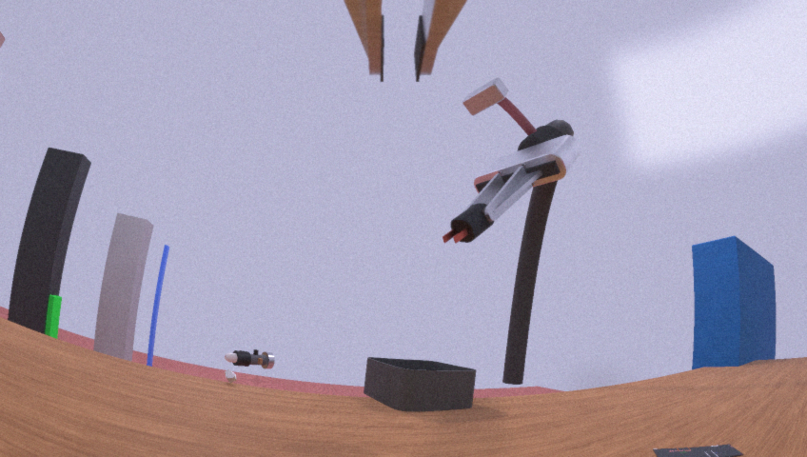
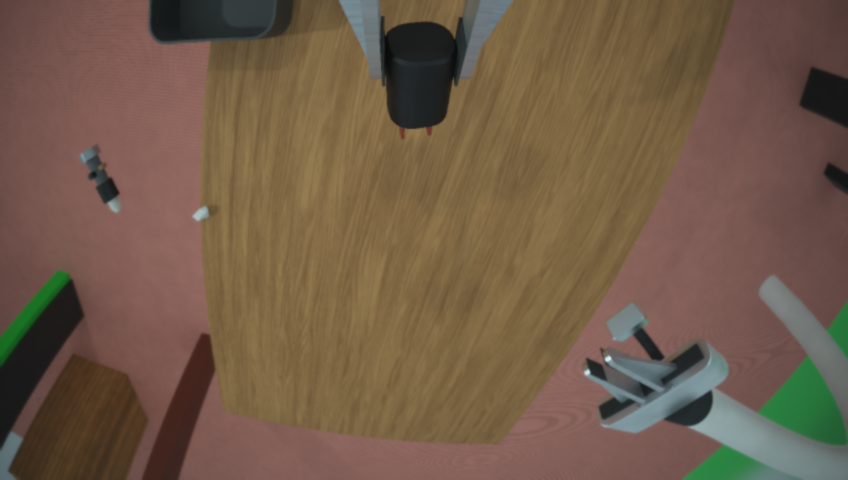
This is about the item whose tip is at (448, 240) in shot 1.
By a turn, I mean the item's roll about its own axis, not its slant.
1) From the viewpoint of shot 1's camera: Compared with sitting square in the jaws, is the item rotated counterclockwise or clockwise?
clockwise
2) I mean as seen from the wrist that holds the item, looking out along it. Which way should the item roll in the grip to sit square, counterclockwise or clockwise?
clockwise
